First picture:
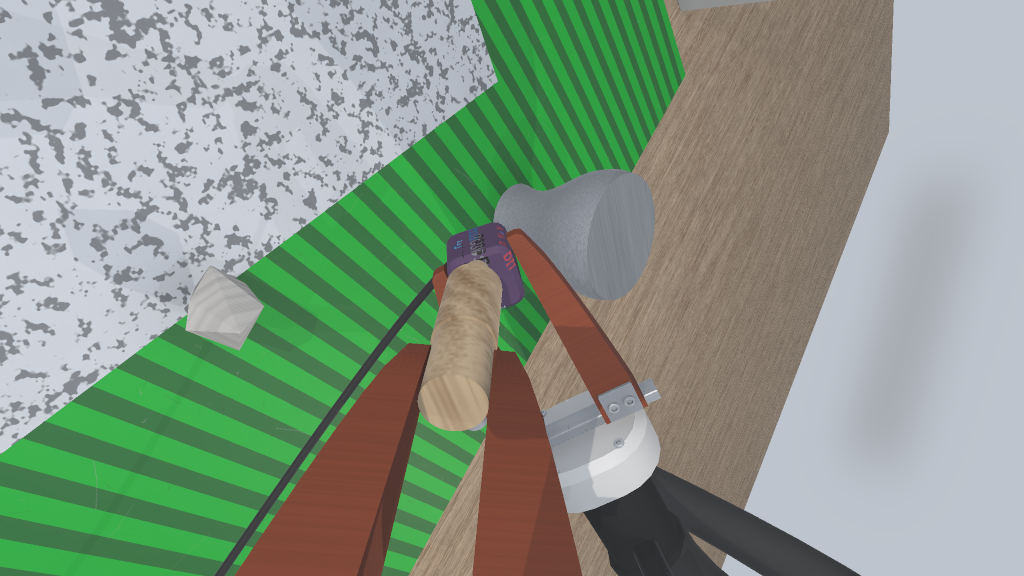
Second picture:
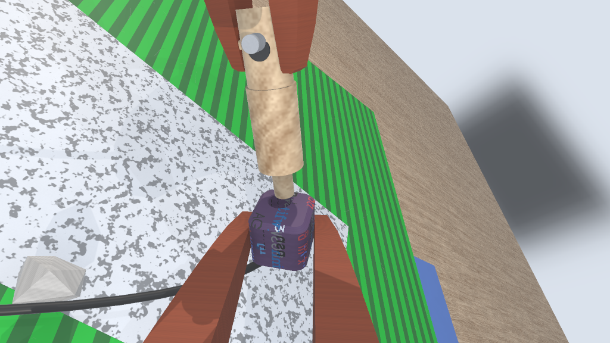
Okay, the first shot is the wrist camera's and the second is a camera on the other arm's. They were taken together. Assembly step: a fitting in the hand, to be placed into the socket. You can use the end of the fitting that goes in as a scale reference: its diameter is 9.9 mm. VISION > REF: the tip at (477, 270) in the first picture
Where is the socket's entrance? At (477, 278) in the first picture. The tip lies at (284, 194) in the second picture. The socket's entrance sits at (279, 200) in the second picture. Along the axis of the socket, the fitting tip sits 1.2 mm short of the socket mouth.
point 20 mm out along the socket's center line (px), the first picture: (479, 303)
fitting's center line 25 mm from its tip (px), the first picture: (472, 300)
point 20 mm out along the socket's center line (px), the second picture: (278, 165)
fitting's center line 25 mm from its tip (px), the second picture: (278, 147)
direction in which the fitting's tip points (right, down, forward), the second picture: [0.08, 0.89, 0.45]
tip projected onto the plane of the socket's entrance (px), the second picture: (284, 196)
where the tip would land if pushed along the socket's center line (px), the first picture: (477, 268)

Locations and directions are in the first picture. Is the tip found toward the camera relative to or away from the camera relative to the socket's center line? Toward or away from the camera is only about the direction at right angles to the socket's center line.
toward

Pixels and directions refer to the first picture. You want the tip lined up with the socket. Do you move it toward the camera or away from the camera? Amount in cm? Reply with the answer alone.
0.4 cm away

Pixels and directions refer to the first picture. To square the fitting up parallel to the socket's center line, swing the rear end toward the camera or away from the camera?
away

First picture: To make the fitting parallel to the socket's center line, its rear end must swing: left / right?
right

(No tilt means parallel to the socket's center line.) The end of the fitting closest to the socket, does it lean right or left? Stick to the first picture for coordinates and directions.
It leans right.

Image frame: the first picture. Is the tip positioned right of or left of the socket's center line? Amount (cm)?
0.0 cm

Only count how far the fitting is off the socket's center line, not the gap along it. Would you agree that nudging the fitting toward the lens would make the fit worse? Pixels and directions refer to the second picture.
No

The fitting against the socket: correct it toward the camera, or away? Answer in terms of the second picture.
toward the camera
